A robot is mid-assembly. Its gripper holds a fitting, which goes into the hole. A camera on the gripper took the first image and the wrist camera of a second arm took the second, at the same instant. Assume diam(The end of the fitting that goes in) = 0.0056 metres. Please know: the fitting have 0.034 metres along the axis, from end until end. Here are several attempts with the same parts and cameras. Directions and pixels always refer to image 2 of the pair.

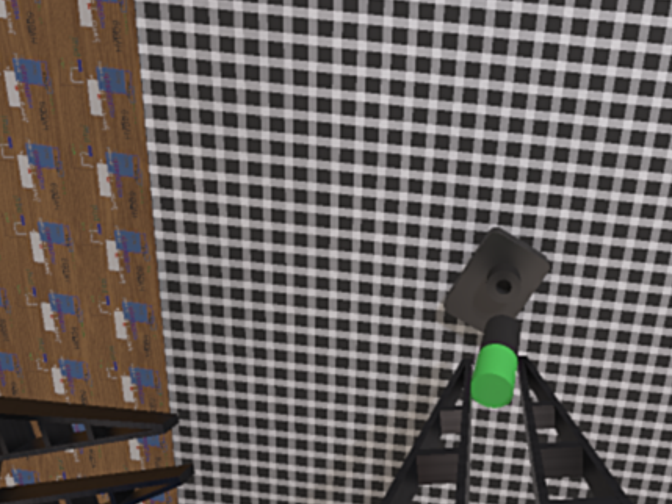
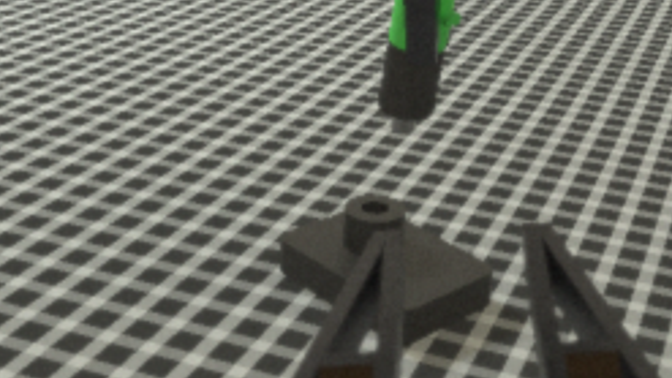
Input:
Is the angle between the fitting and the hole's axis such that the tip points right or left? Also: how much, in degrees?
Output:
Left, 6°
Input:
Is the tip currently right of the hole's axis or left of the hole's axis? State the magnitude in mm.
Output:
Right, 4.6 mm
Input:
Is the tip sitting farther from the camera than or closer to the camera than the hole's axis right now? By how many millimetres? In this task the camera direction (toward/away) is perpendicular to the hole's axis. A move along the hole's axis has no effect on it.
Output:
Closer, 0.6 mm
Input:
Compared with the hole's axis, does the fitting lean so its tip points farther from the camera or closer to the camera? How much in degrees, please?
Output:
Farther, 8°
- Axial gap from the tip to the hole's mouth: 18.9 mm

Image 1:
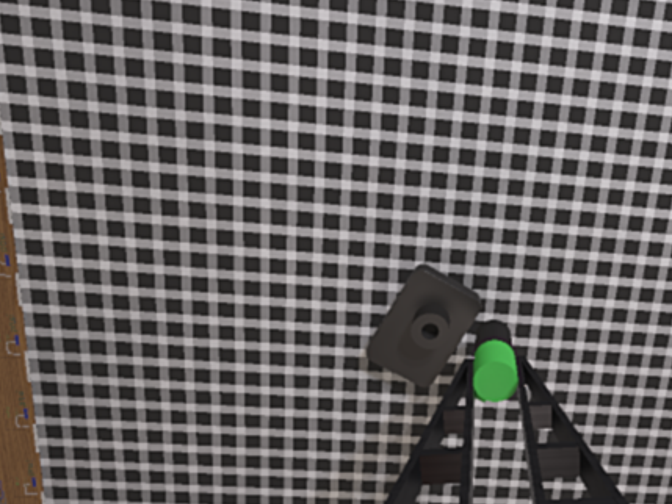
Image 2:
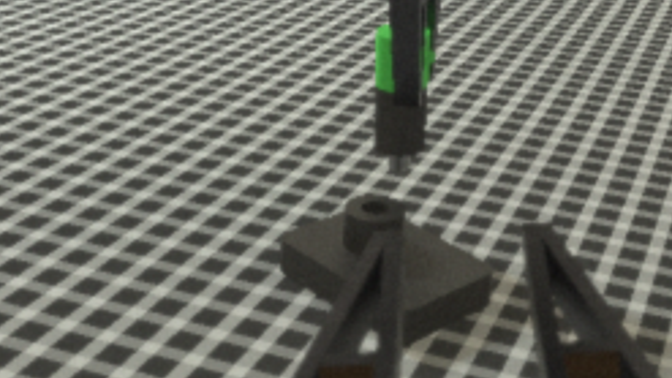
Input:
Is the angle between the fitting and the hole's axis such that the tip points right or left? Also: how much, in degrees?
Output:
Right, 2°
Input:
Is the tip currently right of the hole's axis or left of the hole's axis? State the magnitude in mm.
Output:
Right, 4.8 mm
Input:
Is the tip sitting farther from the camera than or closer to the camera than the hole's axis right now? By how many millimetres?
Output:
Farther, 22.0 mm
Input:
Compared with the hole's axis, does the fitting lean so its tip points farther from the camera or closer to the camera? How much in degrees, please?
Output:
Farther, 2°
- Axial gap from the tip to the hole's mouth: 0.3 mm

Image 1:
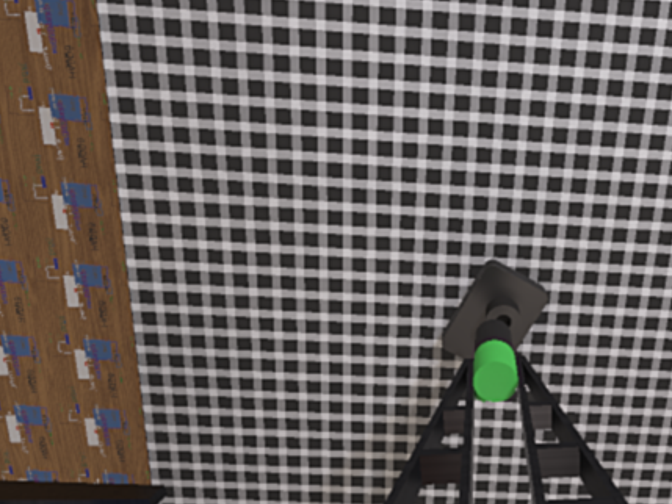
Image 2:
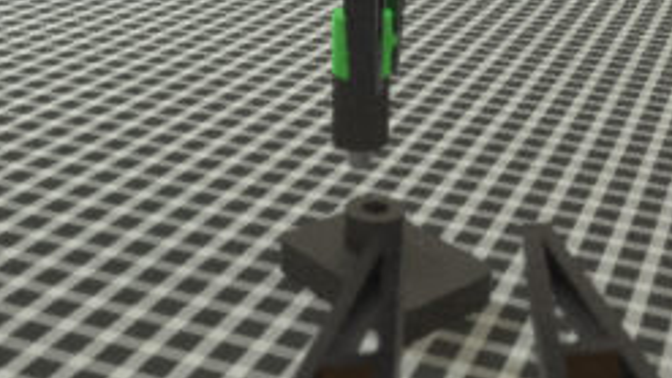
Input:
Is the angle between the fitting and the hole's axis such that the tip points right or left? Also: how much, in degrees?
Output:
Right, 2°
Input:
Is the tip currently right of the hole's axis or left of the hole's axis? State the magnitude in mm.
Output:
Left, 4.0 mm
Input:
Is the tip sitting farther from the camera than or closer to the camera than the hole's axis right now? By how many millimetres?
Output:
Closer, 3.5 mm
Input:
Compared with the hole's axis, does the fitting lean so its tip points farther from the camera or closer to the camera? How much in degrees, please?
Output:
0°
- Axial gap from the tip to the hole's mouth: 11.2 mm

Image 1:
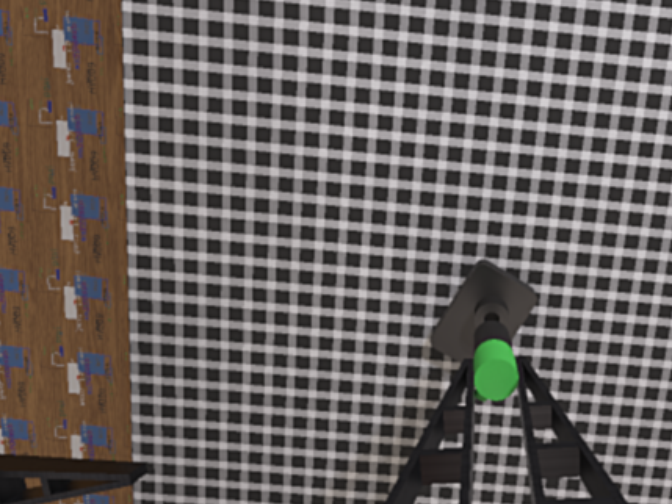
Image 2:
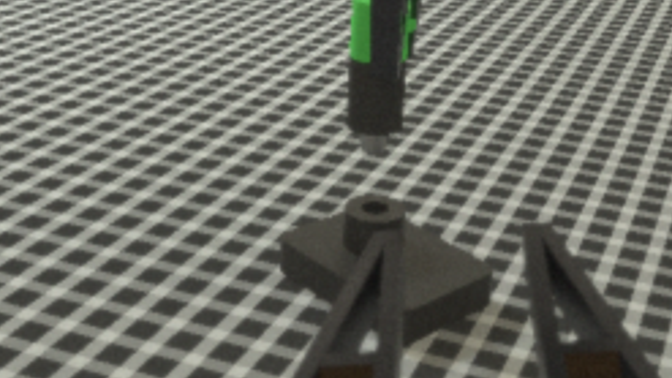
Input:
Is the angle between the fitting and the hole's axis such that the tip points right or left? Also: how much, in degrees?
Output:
0°
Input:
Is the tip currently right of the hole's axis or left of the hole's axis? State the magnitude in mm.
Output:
Left, 1.3 mm
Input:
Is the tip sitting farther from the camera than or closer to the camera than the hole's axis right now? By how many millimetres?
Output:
Closer, 0.3 mm
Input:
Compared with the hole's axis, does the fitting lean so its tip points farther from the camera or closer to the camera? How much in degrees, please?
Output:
Closer, 2°
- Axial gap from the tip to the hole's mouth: 13.4 mm
